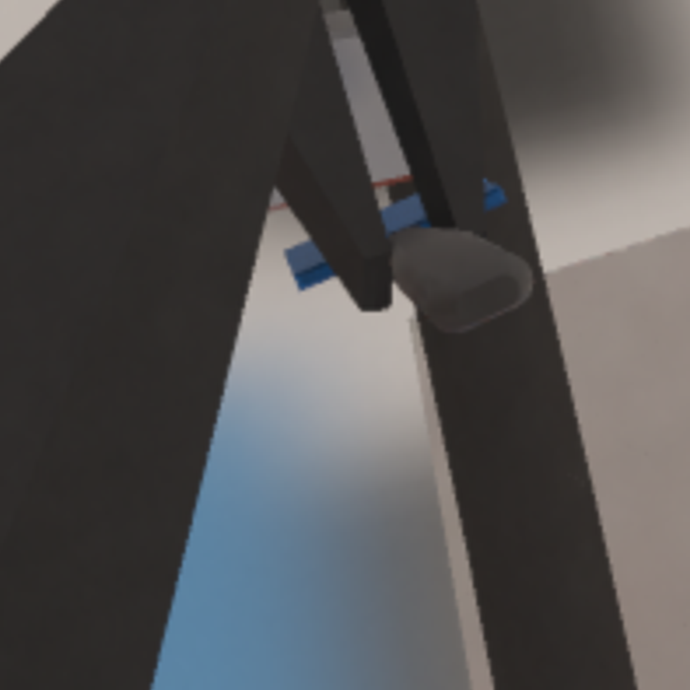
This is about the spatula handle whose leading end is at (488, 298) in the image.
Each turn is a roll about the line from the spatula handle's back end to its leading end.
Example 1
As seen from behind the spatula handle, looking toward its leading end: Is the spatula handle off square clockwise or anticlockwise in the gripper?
clockwise
